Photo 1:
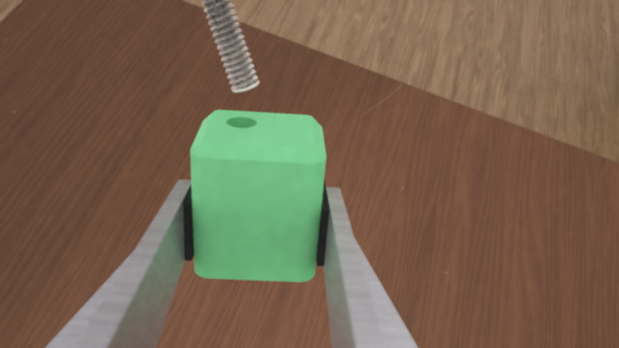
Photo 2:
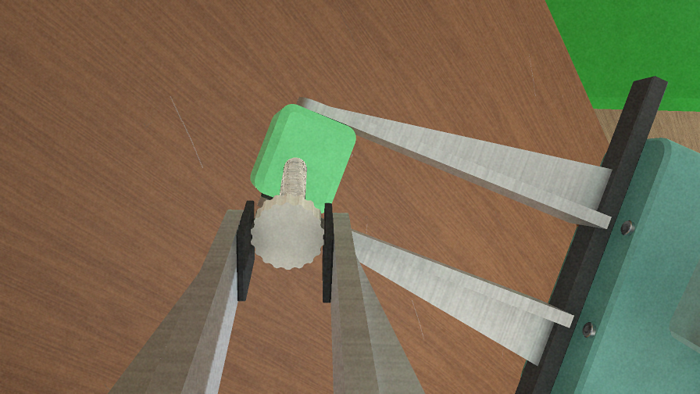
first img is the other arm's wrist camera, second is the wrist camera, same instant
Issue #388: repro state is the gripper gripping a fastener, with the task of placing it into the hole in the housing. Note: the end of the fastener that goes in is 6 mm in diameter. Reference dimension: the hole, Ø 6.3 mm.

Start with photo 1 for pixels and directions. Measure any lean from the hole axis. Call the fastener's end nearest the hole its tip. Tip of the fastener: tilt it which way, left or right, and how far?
20° to the left
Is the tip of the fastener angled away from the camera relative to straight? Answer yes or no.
no
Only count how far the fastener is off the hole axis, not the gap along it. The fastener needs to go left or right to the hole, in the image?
Left
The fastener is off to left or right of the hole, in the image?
Right
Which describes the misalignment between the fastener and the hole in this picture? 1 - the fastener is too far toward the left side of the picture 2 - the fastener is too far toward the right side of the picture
2
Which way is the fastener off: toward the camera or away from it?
Away from the camera, 1 mm.
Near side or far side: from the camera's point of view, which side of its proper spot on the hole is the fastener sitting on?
Far side
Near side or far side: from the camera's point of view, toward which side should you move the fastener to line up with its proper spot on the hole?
Near side
